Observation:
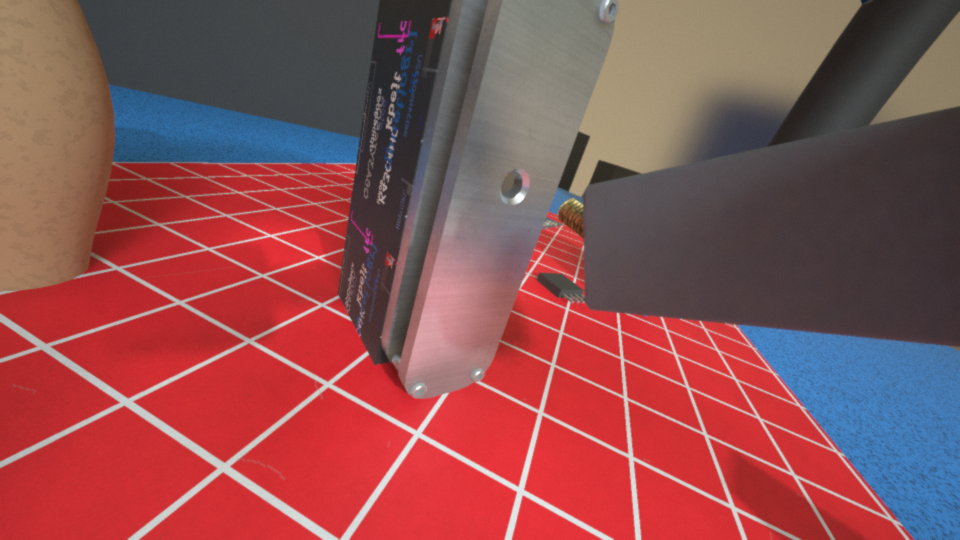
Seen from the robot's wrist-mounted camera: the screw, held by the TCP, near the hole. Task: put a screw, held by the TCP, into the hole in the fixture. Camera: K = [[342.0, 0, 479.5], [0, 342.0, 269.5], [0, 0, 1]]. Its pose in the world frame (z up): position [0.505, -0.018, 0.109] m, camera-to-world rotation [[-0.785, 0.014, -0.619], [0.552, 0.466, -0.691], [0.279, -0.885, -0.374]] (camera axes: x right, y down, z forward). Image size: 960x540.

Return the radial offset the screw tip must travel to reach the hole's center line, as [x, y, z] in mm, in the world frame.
[2.3, 0.0, -0.1]
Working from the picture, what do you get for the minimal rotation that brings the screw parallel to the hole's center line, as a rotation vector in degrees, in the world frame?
[10, 0, -3]
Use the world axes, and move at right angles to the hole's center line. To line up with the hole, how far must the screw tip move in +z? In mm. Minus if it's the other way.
0
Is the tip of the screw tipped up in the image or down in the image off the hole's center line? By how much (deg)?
up, 9 degrees
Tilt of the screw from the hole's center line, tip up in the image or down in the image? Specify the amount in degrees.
up, 9 degrees
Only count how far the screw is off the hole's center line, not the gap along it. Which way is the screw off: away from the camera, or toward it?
away
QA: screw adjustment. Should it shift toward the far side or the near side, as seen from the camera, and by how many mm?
Near side, 2 mm
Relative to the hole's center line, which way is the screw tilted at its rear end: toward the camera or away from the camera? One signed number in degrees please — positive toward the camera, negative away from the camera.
-5
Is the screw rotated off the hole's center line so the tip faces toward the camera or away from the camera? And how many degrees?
toward, 5 degrees
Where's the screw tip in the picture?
(566, 209)
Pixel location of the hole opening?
(515, 187)
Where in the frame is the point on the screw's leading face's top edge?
(574, 198)
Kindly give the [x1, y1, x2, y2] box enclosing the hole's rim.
[504, 173, 525, 200]
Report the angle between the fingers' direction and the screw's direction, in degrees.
38 degrees
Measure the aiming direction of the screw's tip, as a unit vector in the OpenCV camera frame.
[-0.53, -0.61, 0.59]
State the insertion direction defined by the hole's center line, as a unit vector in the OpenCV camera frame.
[-0.55, -0.47, 0.69]
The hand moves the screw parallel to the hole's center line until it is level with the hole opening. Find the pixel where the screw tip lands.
(521, 188)
